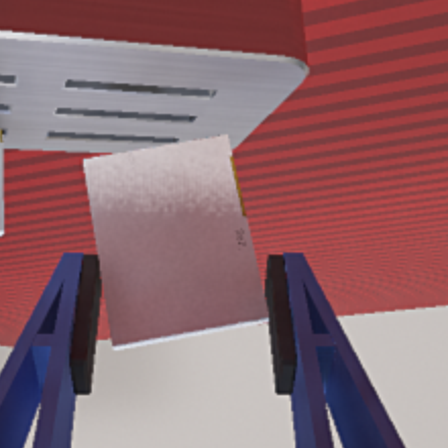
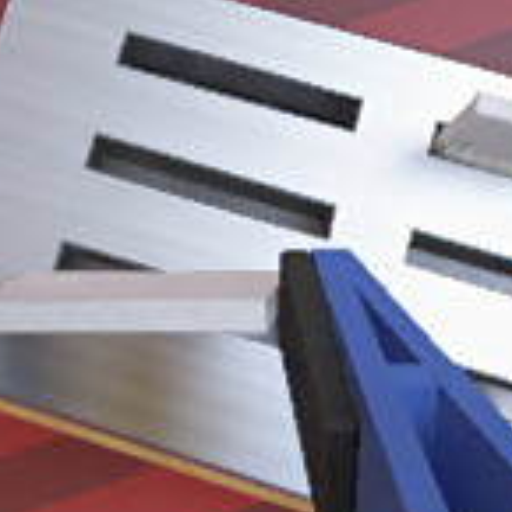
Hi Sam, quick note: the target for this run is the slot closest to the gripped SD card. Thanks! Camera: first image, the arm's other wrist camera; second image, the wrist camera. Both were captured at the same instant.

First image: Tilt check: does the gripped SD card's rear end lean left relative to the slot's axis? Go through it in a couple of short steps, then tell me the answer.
Leading end at (155, 149)
30 mm back along its center line: (189, 322)
If it were straight, that would be at (166, 330)
The difference has a component of 22.7 px right
At about 6.48 px/mm, that's 22.7 / 6.48 = 3.5 mm
Its rear end leans asin(3.5 / 30) = 7° that way, so its leading end points left
Final answer: no

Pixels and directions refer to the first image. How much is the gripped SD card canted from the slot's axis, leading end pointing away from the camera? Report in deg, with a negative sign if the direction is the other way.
8

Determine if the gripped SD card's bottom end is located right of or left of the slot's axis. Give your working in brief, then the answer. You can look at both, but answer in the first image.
Leading end at (155, 149), slot at (141, 90)
Gap along the axis ≈ 10.3 mm
Pushed straight in, it lands at (152, 90)
Its miss has a component of 10.6 px right
Scale that way ≈ 5.99 px/mm
Offset = 10.6 / 5.99 = 1.8 mm
Final answer: right

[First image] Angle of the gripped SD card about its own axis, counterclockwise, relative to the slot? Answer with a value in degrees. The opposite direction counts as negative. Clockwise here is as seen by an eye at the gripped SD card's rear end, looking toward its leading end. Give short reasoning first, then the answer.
Across its leading end, its midline runs from (83, 161) to (227, 136)
Matched to the slot, that would run from (83, 150) to (223, 147)
So it's rolled about 17° counterclockwise
Final answer: 17

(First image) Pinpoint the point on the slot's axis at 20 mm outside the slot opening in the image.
(148, 205)

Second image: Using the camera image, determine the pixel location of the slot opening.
(179, 296)

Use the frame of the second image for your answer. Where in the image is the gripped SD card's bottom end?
(158, 283)

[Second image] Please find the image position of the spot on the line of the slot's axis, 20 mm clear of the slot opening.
(176, 281)

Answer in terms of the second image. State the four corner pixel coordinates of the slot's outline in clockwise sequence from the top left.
(64, 242), (307, 318), (299, 352), (54, 274)

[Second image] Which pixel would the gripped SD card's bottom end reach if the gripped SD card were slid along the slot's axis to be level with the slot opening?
(161, 290)
